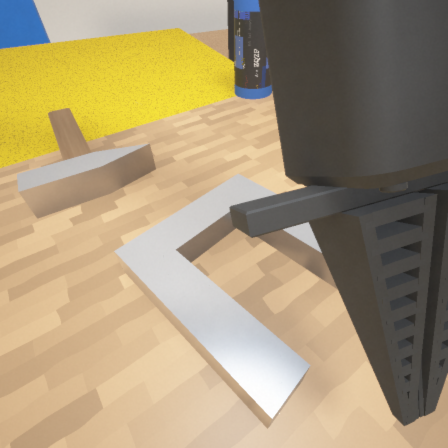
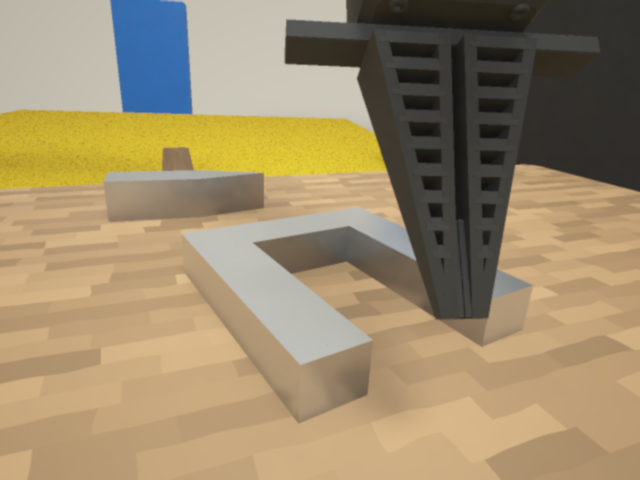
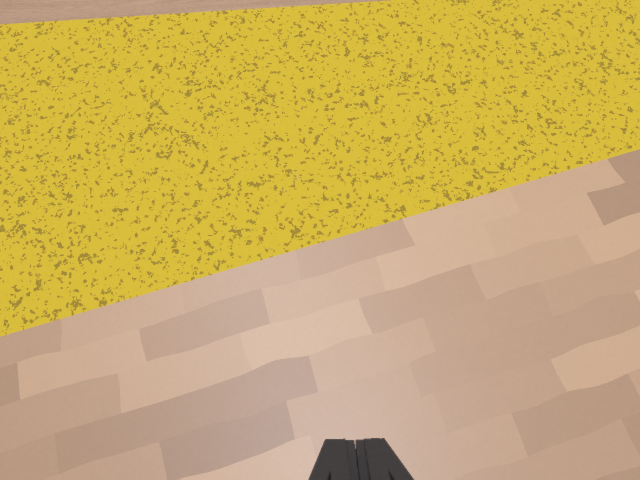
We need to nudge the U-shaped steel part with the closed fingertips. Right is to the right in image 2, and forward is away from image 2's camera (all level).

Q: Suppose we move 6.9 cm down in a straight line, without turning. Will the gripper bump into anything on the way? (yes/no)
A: yes
